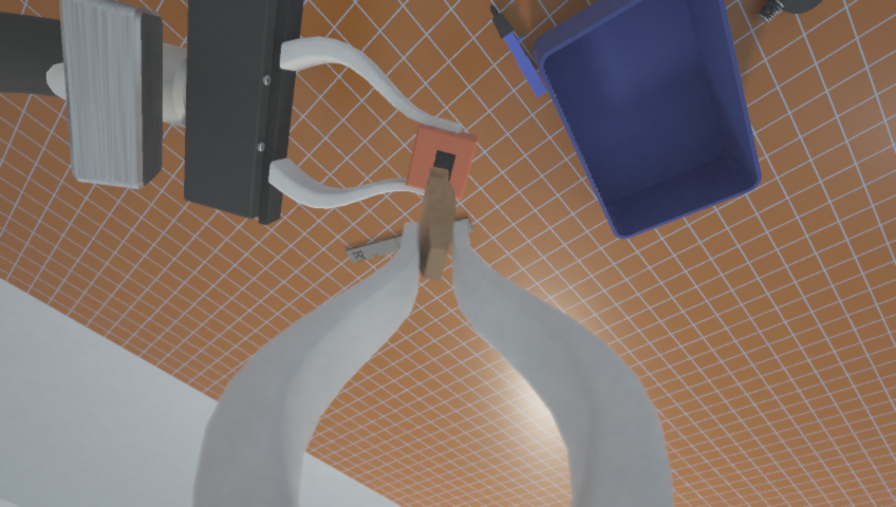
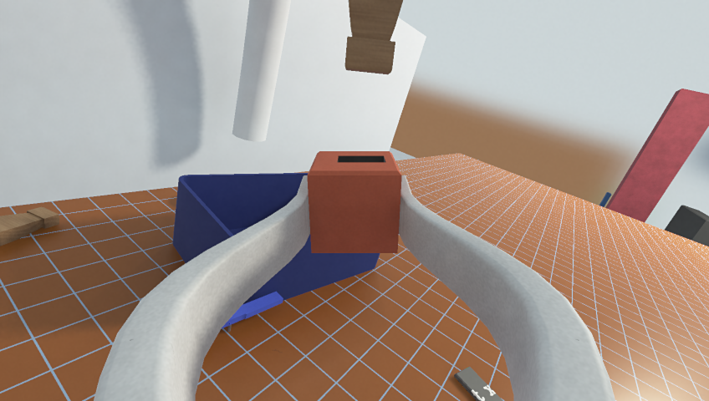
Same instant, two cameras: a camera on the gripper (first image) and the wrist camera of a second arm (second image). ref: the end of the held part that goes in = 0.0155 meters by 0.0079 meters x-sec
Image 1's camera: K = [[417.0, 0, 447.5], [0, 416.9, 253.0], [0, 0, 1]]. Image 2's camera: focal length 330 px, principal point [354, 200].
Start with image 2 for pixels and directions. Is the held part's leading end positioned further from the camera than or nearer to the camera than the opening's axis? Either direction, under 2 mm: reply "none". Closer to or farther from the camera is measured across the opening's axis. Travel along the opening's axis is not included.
none

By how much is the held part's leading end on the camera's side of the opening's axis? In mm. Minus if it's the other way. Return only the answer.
1

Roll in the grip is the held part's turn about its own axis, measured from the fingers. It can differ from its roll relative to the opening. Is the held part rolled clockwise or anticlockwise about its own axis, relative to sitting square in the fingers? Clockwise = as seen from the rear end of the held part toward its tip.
Clockwise

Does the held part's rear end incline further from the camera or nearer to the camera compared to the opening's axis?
Further

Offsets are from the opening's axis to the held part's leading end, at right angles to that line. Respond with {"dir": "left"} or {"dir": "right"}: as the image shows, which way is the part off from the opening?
{"dir": "right"}

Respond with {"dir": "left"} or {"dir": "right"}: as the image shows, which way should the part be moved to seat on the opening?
{"dir": "left"}

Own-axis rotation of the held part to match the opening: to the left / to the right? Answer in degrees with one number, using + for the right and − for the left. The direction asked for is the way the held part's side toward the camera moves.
-1

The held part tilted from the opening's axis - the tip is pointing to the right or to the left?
Left

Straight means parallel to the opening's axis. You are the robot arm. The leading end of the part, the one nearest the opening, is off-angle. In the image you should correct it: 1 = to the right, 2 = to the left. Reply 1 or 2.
1
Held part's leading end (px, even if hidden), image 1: [435, 184]
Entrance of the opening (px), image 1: [442, 169]
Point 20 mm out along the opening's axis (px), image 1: [440, 176]
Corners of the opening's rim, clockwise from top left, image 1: [436, 149], [456, 154], [447, 188], [428, 183]
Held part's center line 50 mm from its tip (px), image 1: [435, 230]
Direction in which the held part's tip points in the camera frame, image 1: [-0.03, -0.46, 0.89]
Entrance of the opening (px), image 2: [361, 158]
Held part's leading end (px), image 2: [367, 71]
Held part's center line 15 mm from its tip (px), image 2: [372, 22]
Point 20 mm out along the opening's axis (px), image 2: [361, 103]
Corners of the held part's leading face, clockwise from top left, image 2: [345, 68], [390, 72], [388, 74], [346, 70]
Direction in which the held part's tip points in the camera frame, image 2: [-0.10, 0.95, 0.28]
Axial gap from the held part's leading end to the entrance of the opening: 31 mm
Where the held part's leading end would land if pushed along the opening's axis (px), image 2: [366, 159]
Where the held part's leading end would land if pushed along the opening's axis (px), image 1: [439, 172]
